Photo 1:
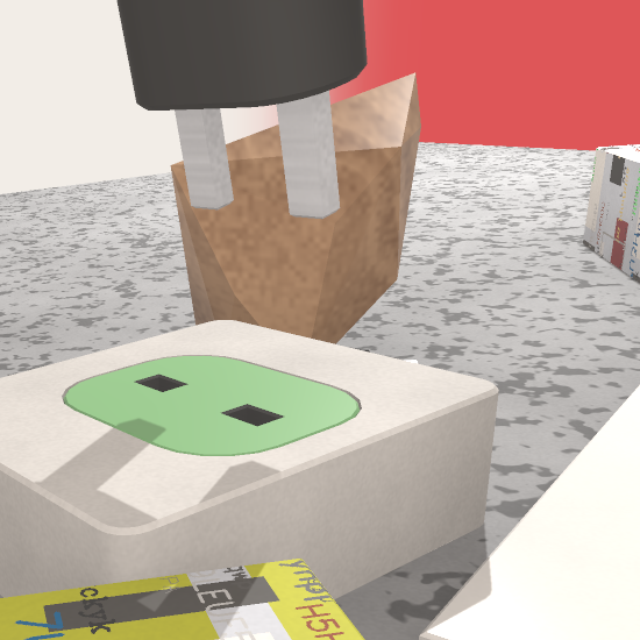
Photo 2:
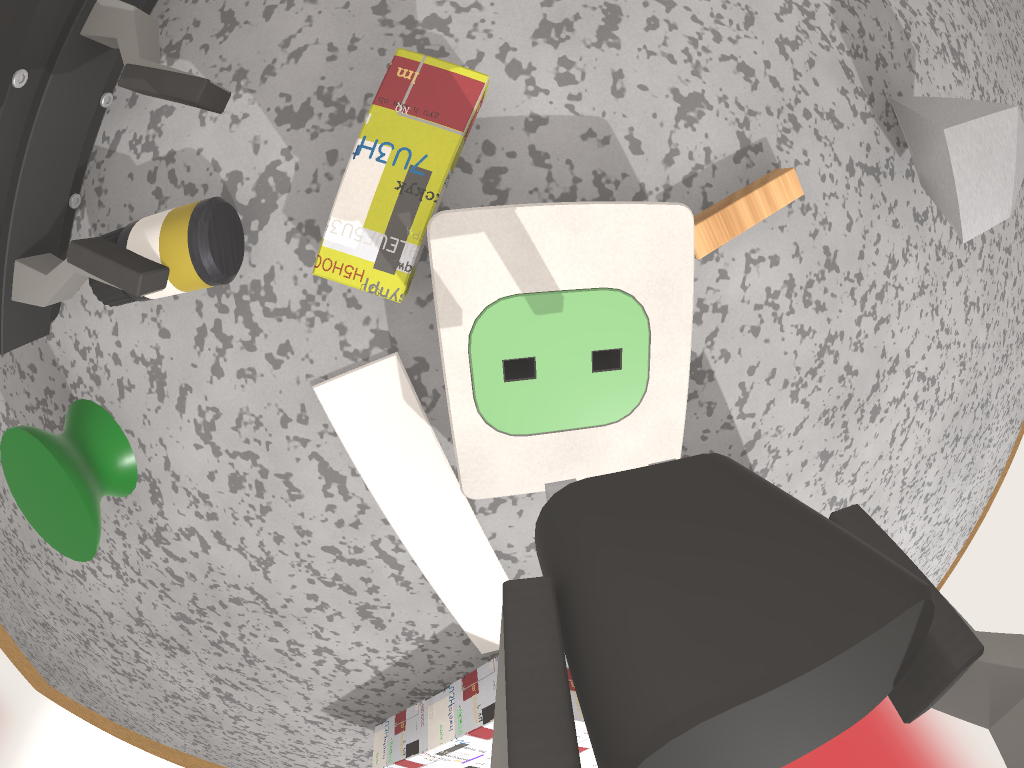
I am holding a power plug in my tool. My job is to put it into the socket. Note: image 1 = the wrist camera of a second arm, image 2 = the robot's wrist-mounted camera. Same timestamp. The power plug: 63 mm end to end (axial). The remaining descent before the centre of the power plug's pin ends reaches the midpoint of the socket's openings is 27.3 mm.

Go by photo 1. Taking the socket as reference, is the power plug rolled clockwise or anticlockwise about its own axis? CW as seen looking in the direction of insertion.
Anticlockwise
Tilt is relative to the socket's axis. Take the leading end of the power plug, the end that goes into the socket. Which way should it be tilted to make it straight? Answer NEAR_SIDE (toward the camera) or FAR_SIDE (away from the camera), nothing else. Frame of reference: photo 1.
NEAR_SIDE
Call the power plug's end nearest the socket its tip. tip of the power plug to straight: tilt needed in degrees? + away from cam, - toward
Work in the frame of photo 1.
-8°
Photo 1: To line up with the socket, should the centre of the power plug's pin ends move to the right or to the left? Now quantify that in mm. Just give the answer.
9 mm left
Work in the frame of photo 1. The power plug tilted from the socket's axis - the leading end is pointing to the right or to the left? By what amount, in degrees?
8° right
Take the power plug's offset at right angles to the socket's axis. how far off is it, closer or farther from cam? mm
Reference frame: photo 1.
farther, 14 mm
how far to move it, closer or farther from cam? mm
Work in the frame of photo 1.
closer, 14 mm
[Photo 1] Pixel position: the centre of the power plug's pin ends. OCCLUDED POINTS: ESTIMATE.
(260, 209)
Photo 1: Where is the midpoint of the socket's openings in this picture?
(203, 397)
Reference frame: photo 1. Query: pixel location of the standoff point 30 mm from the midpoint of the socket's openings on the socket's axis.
(199, 208)
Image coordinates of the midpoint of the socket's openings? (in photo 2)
(564, 364)
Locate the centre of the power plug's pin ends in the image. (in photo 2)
(612, 479)
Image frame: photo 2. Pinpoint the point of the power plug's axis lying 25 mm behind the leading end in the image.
(660, 538)
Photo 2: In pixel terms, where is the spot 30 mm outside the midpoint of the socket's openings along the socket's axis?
(601, 417)
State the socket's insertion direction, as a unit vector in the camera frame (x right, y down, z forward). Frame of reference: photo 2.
[-0.12, -0.36, 0.93]
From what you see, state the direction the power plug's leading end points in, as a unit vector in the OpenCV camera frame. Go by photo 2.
[-0.09, -0.17, 0.98]
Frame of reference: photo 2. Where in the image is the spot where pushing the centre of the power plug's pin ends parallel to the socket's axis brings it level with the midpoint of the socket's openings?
(579, 421)
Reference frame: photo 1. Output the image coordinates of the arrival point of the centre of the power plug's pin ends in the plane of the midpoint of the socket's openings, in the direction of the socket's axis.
(259, 370)
